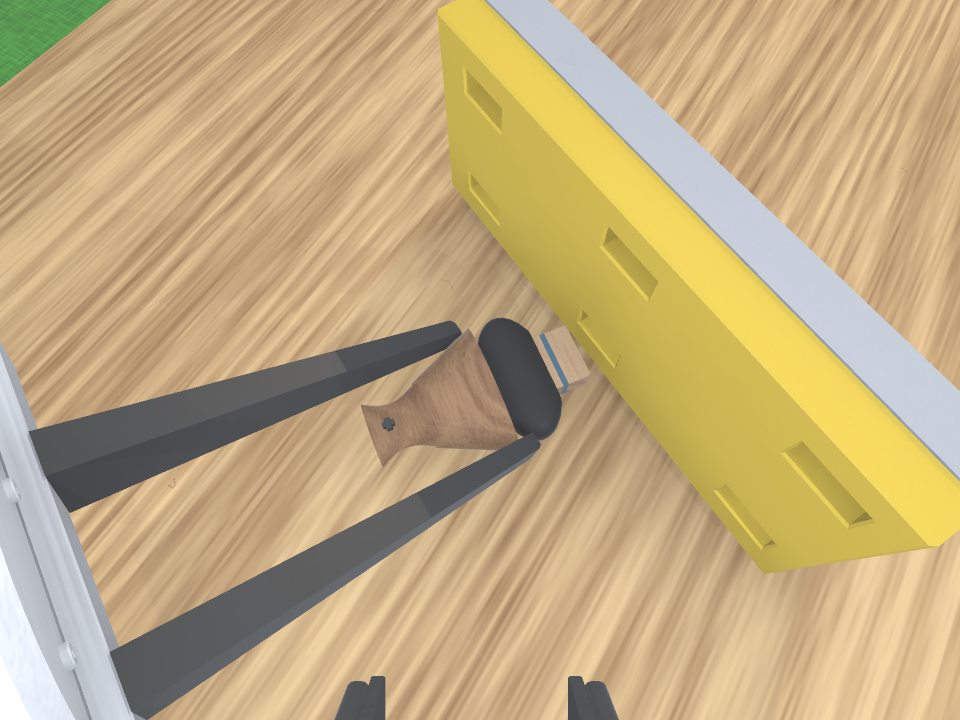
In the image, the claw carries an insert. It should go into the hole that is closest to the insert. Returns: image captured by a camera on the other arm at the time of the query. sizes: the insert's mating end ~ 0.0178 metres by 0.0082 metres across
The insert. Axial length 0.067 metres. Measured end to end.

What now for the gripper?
Swing the insert's back end 10.3 degrees down in the image and 3.9 degrees toward the camera, pivoting on its leading end. Move the insert 1 mm up in the image and 3 mm toward the camera. Then push it straight in.
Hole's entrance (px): [597, 338]
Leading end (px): [576, 354]
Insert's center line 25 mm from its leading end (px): [502, 383]
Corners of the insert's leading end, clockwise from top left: [566, 326], [590, 373], [586, 382], [563, 336]
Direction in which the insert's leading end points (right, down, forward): [0.93, -0.36, 0.12]
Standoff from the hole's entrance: 8 mm
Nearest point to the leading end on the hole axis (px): [578, 350]
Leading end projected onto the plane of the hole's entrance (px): [596, 342]
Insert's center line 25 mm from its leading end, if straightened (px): [510, 396]
